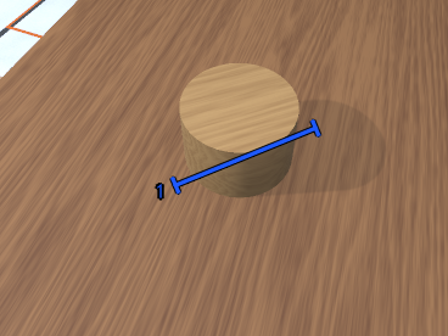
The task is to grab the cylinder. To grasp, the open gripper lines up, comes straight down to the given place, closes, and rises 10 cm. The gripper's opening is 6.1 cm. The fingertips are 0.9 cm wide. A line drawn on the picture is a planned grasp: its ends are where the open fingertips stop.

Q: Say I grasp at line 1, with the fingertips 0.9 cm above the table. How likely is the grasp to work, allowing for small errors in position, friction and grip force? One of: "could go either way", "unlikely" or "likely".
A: likely
